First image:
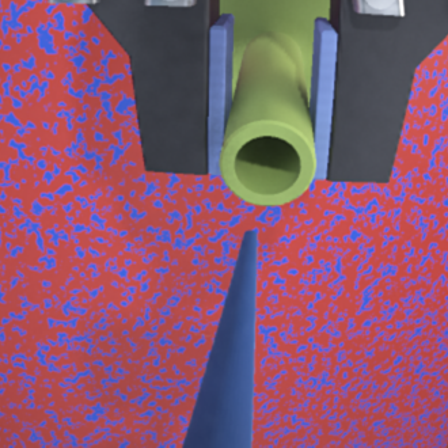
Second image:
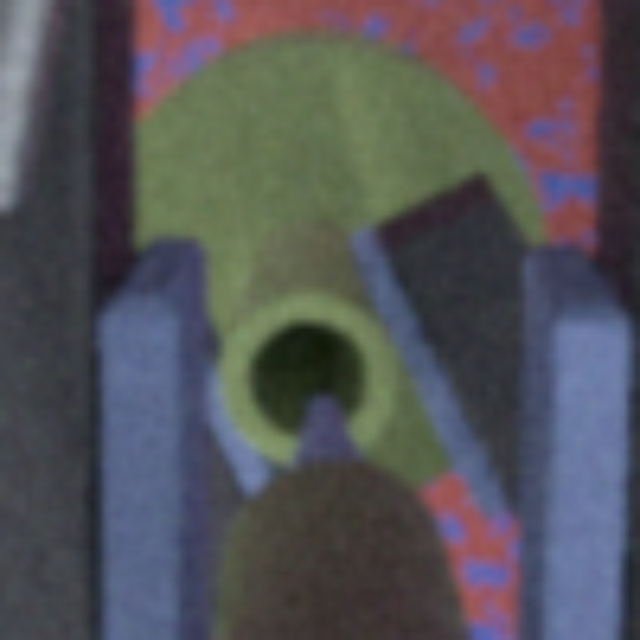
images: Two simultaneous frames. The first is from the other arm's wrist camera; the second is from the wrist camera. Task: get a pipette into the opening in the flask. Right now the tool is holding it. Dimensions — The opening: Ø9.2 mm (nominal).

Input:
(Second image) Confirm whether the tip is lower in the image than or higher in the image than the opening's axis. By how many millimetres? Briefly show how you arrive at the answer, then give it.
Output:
Tip at (323, 406), opening at (308, 379)
Gap along the axis ≈ 16.4 mm
Pushed straight in, it lands at (324, 367)
Its miss has a component of 12.7 px up in the image
Scale that way ≈ 13.12 px/mm
Offset = 12.7 / 13.12 = 1.0 mm
Answer: Higher, 1.0 mm
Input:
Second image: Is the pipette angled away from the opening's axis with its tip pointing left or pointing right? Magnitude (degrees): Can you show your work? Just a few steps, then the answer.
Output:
Tip at (323, 406)
50 mm back along its center line: (336, 561)
If it were straight, that would be at (317, 587)
The difference has a component of 18.1 px right
At about 20.04 px/mm, that's 18.1 / 20.04 = 0.9 mm
Its tail end leans asin(0.9 / 50) = 1° that way, so its tip points left
Answer: Left, 1°
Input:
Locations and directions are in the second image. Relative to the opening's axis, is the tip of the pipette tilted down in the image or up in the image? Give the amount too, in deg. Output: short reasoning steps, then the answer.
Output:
Tip at (323, 406)
50 mm back along its center line: (336, 561)
If it were straight, that would be at (317, 587)
The difference has a component of 26.3 px up in the image
At about 19.45 px/mm, that's 26.3 / 19.45 = 1.4 mm
Its tail end leans asin(1.4 / 50) = 2° that way, so its tip points down in the image
Answer: Down, 2°
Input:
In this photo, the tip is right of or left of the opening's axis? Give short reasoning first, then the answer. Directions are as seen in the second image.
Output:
Tip at (323, 406), opening at (308, 379)
Gap along the axis ≈ 16.4 mm
Pushed straight in, it lands at (324, 367)
Its miss has a component of 15.4 px right
Scale that way ≈ 13.31 px/mm
Offset = 15.4 / 13.31 = 1.2 mm
Answer: Right
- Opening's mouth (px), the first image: (267, 166)
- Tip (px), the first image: (250, 235)
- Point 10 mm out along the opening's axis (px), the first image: (265, 204)
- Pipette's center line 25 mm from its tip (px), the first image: (221, 420)
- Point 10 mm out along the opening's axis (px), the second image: (307, 403)
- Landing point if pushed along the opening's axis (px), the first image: (256, 167)
